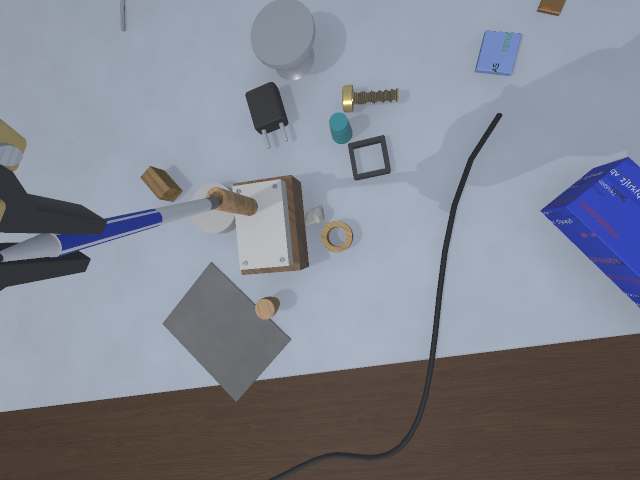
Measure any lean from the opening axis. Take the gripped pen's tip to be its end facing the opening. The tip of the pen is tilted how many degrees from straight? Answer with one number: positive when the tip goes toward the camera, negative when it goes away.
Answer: -10°
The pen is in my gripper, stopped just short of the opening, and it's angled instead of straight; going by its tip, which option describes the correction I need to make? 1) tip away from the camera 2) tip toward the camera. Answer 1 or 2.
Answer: 2
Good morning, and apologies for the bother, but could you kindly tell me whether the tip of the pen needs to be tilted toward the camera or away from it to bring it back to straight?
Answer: Toward
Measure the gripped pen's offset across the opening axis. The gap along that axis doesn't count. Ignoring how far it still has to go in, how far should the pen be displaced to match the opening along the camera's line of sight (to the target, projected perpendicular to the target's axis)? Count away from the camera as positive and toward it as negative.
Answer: +1.3 mm
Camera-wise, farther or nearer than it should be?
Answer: Nearer
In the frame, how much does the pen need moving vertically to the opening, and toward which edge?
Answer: 3.1 mm, toward the top edge
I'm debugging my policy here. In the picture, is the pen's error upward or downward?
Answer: Downward
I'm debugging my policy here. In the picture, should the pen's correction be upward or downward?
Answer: Upward
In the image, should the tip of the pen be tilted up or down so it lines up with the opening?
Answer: down
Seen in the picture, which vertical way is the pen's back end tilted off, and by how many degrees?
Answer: Down, 12°
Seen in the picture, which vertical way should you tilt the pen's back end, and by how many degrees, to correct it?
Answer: Up, 12°
